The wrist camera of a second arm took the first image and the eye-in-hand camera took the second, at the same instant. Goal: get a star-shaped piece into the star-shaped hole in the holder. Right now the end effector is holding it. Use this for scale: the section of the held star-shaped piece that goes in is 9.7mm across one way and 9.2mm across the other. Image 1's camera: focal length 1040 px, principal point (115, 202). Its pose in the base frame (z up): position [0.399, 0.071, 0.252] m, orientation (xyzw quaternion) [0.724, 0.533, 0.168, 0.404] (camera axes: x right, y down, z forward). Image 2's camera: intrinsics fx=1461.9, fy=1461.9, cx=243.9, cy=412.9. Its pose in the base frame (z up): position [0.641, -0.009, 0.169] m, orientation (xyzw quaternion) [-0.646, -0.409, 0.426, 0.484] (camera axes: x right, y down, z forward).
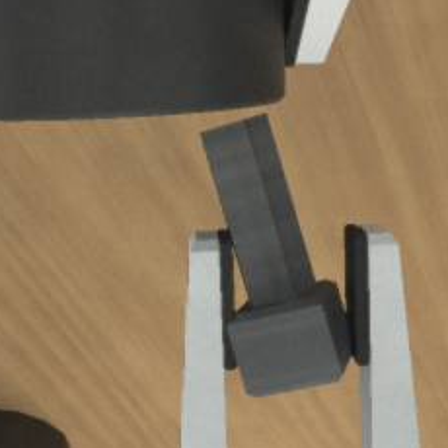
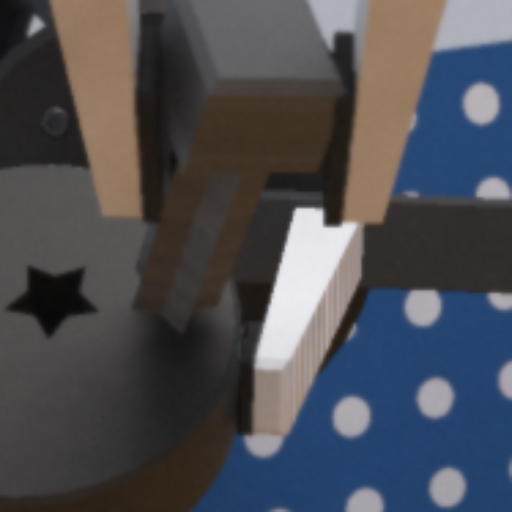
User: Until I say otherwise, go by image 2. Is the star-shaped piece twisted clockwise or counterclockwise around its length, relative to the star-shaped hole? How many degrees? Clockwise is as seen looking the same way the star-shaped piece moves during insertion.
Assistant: 16 degrees counterclockwise

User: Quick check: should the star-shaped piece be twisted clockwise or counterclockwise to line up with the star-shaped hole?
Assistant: clockwise
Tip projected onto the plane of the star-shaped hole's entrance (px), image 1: (228, 102)
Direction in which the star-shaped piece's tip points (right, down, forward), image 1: [-0.29, -0.96, -0.04]
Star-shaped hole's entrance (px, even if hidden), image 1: (132, 108)
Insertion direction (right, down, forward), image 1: [-0.05, -0.99, -0.15]
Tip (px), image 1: (229, 123)
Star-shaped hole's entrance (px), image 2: (52, 298)

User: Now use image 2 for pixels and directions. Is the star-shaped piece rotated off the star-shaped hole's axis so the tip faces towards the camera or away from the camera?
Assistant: Towards

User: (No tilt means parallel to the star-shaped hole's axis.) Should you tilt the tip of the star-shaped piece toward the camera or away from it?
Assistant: away

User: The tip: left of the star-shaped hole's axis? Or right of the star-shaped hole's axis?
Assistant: Right
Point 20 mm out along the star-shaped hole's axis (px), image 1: (139, 255)
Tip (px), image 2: (171, 296)
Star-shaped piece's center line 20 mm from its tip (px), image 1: (271, 266)
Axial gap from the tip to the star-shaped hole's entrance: 2.8 mm

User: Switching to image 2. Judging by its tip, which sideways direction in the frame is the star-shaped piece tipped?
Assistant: Left

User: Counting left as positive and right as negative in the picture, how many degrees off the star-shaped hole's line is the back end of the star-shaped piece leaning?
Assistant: -15°
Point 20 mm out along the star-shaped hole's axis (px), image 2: (33, 174)

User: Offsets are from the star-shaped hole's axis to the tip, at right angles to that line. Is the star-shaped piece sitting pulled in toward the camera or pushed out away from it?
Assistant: Pulled in toward the camera, 3.4 mm.

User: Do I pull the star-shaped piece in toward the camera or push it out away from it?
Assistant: Push it out away from the camera, 3.4 mm.
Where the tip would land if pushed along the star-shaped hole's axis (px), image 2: (171, 312)
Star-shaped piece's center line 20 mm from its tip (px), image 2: (217, 162)

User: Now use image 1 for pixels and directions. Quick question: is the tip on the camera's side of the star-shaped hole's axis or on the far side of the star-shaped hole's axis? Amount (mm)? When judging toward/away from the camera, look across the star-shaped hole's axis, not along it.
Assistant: 1.5 mm to the far side

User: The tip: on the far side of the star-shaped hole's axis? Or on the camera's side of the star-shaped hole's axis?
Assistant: Far side

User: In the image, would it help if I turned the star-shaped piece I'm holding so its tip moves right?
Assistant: Yes

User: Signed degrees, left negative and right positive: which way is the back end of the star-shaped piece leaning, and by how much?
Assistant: +14°

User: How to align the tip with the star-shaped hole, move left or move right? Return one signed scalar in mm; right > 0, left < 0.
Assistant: -12.9

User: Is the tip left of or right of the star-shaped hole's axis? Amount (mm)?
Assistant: 12.9 mm right
